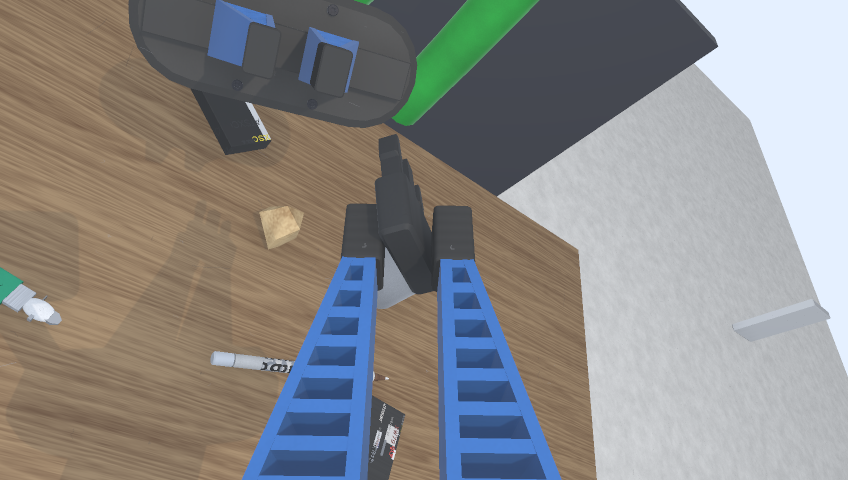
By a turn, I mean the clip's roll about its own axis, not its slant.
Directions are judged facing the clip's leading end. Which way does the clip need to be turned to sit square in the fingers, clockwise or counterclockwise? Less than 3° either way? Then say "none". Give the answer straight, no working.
Counterclockwise
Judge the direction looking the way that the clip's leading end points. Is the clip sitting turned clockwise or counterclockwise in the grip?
Counterclockwise
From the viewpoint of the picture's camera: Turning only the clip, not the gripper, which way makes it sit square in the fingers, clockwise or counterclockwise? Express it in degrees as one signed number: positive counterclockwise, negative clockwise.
-17
